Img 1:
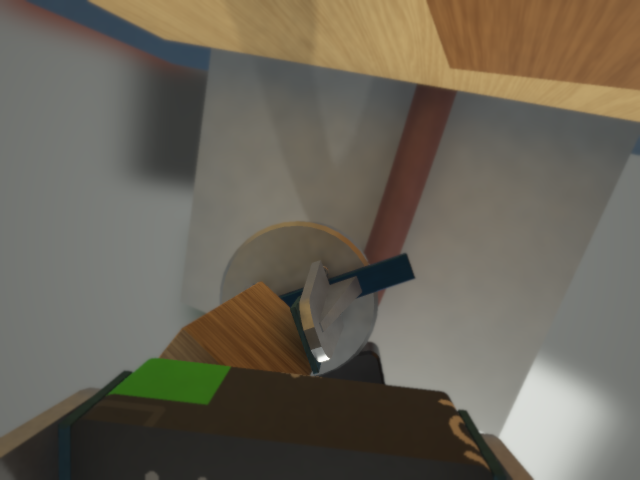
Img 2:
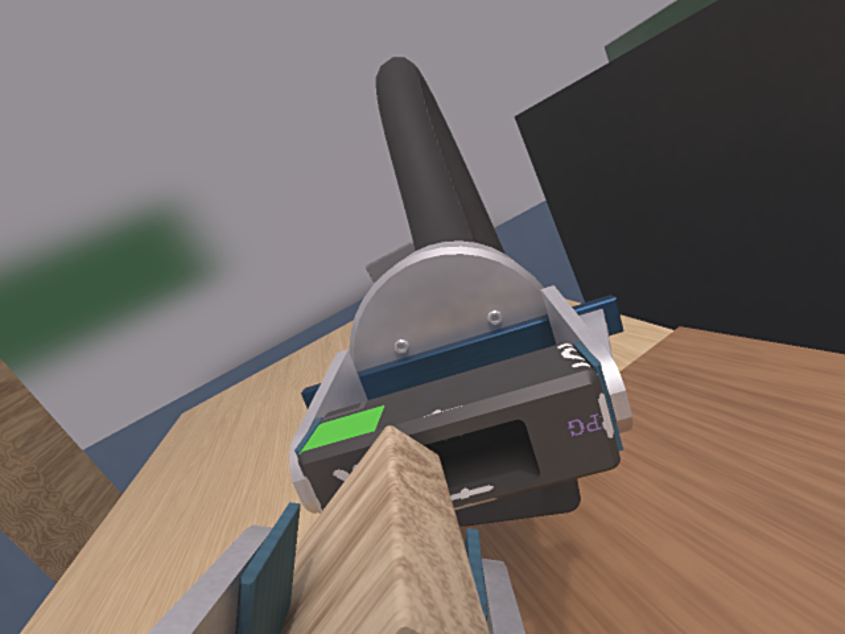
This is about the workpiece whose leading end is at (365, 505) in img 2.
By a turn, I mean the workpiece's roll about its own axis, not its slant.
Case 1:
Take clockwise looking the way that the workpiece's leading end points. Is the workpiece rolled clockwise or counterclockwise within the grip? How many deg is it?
clockwise, 29 deg
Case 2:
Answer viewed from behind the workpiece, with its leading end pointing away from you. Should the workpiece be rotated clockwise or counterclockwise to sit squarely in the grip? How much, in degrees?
counterclockwise, 29 deg
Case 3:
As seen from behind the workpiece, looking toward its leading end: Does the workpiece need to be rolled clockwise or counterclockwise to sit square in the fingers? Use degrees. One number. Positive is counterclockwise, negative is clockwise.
29
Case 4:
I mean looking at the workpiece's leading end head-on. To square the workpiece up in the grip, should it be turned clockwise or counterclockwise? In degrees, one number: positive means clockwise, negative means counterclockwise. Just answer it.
29
